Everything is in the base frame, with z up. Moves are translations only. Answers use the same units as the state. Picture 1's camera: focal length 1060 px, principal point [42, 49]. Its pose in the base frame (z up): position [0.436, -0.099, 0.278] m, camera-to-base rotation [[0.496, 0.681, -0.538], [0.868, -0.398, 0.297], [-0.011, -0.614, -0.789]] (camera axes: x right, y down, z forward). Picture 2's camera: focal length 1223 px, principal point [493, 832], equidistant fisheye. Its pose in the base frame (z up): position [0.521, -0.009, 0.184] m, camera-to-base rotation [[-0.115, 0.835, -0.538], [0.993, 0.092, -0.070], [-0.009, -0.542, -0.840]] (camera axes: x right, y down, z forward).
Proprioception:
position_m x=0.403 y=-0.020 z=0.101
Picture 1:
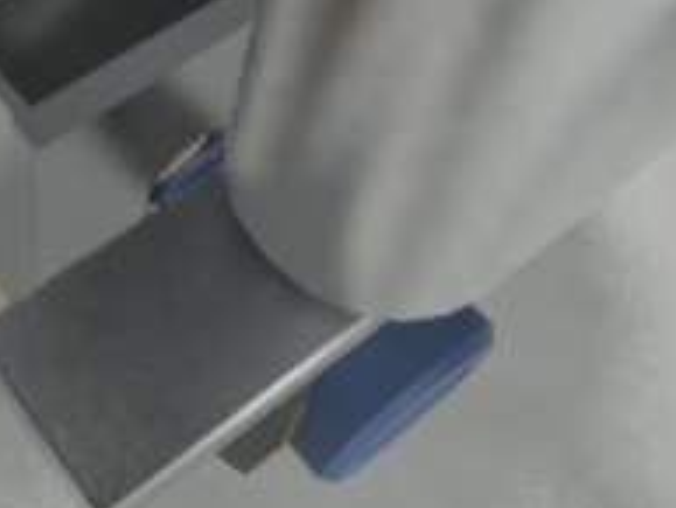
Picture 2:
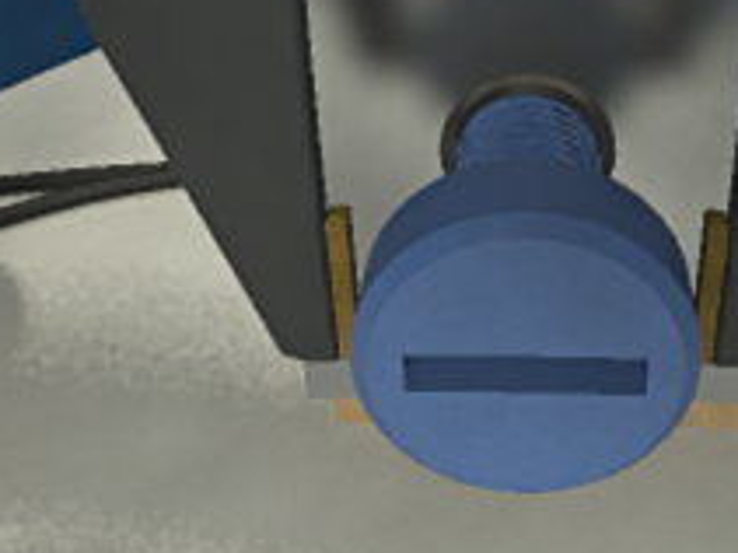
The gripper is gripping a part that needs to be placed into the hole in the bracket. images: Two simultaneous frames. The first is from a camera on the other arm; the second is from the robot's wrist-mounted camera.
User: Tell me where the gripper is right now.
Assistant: x=0.403 y=-0.020 z=0.101

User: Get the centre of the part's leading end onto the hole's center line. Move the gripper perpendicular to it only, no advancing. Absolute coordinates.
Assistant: x=0.403 y=-0.020 z=0.101
